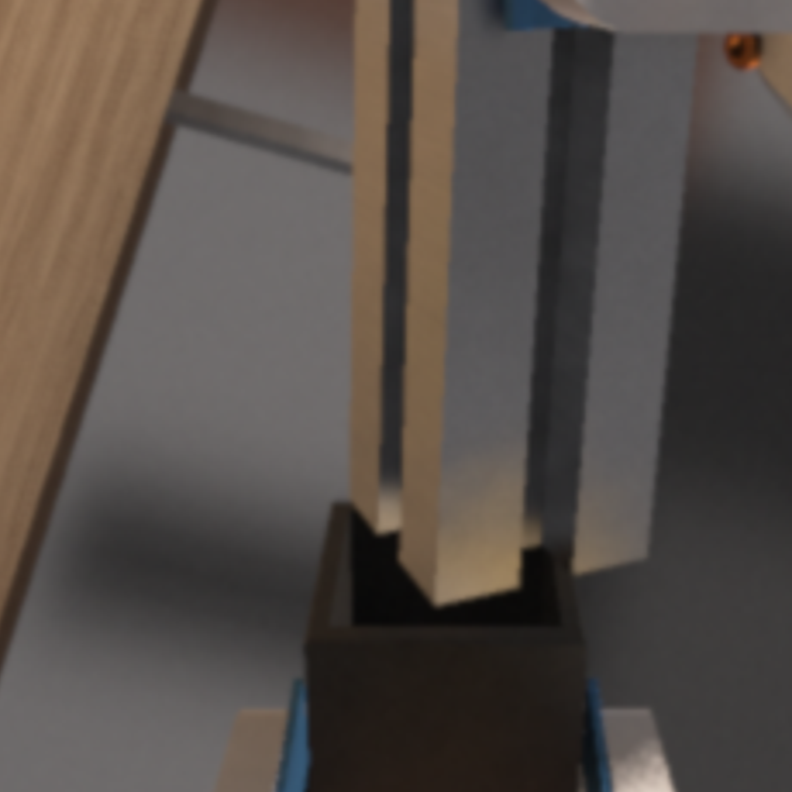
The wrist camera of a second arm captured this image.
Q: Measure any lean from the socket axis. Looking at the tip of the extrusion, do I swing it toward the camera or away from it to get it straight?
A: Away
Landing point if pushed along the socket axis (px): (490, 604)
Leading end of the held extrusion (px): (492, 526)

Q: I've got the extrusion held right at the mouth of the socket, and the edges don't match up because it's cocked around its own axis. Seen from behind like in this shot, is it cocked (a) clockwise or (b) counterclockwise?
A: b

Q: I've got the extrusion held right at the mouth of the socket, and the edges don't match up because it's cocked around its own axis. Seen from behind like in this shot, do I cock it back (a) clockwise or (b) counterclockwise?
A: a
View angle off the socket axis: 58 degrees
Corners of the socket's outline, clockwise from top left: (349, 509), (546, 510), (562, 627), (329, 626)
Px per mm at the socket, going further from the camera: 5.6
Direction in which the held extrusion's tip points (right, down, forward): [-0.05, 0.95, 0.30]

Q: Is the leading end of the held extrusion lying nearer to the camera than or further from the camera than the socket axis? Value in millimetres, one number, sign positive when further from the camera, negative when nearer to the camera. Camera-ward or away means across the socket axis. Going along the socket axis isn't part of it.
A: -7

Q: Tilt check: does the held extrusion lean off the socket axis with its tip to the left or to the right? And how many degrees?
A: 1 degree left

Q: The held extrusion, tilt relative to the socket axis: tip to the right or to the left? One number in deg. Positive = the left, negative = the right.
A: 1
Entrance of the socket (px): (447, 563)
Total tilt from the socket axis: 3 degrees
